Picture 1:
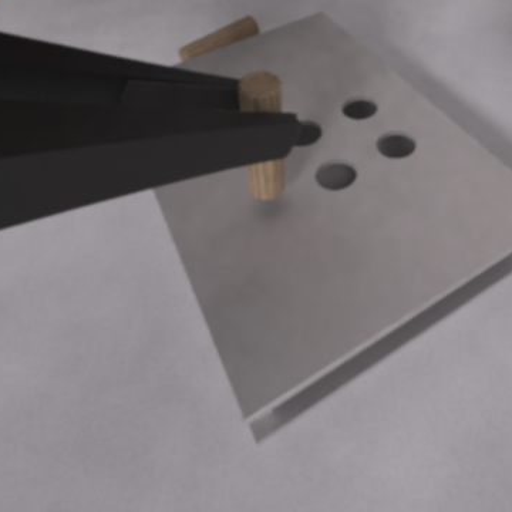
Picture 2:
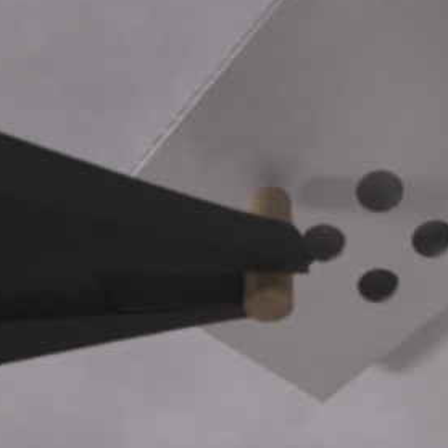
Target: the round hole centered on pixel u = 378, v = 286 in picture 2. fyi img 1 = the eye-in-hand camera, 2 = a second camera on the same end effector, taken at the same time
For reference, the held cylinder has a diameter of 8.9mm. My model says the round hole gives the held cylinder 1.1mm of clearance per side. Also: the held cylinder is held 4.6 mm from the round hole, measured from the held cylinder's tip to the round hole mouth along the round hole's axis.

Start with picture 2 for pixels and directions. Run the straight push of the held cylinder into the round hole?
Not yet. Tilt the held cylinder's tail end 2° to the left and 8° nearer to the camera, pivoting on its tip. Shift the held cylinder 24.9 mm to the right and 27.8 mm further from the camera. Then push it straight in.

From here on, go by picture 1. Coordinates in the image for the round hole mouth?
(396, 144)

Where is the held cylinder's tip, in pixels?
(267, 187)

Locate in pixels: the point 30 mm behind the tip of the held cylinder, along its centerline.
(260, 92)

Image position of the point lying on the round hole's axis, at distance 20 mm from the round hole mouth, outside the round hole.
(394, 87)

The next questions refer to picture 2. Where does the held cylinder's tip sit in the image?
(271, 201)

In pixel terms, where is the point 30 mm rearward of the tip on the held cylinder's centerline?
(269, 297)

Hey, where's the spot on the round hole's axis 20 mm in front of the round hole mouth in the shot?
(386, 337)

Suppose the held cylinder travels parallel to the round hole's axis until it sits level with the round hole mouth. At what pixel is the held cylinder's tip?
(272, 192)

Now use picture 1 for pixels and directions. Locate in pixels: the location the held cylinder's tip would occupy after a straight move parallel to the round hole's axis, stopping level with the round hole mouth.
(270, 198)

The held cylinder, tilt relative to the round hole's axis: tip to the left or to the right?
Left
